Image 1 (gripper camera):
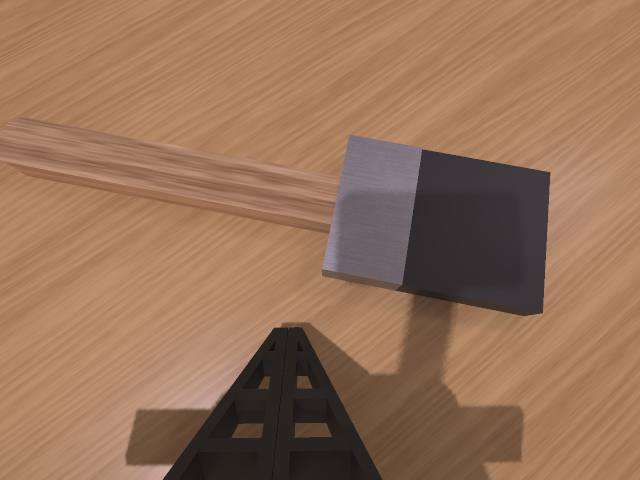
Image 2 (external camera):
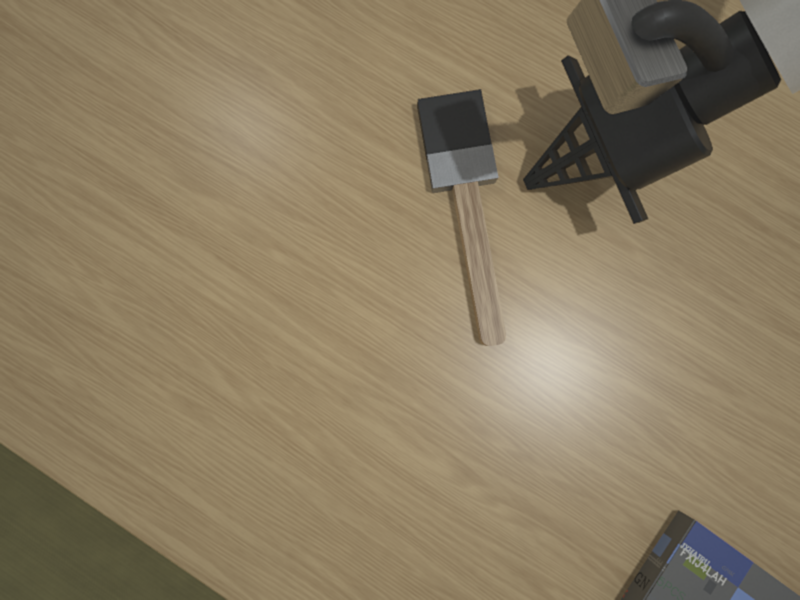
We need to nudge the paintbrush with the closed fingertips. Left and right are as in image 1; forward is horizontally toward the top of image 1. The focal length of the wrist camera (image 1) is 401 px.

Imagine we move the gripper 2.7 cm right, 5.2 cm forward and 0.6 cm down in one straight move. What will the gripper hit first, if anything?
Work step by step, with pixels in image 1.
Path of the gripper's tip: (288, 332) to (365, 191)
Height above the table: 0.7 cm to 0.0 cm
After 2.1 cm, a finger hits the paintbrush at (331, 273).
Answer: The paintbrush
